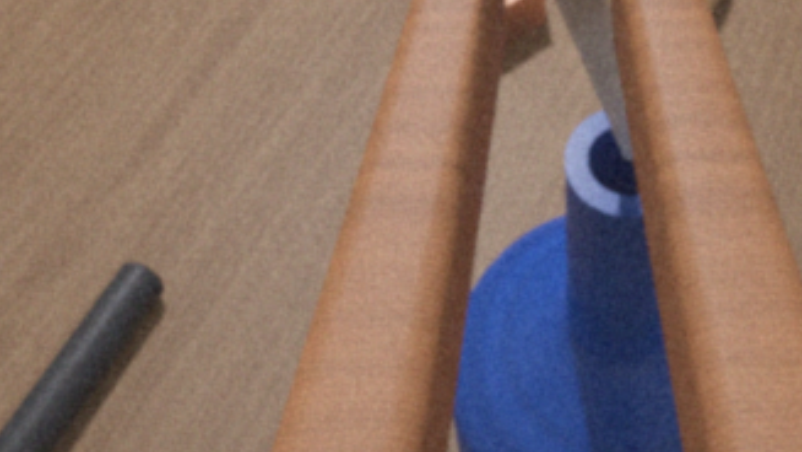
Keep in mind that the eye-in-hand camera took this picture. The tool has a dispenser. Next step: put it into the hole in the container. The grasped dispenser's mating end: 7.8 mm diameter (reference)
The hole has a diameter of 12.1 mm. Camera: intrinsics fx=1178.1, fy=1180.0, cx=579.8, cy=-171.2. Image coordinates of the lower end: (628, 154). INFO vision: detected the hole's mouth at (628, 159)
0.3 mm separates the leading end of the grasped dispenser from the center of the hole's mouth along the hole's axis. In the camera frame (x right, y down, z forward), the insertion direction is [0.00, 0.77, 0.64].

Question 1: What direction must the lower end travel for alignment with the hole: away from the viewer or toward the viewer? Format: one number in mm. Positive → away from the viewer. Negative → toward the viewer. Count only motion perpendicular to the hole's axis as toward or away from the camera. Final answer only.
-0.6
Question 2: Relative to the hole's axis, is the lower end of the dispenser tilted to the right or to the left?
right
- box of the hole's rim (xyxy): [587, 124, 670, 196]
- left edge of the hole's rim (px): (587, 156)
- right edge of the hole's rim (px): (670, 161)
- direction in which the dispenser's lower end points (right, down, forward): [0.20, 0.75, 0.63]
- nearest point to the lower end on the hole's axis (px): (628, 158)
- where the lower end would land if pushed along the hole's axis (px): (628, 155)
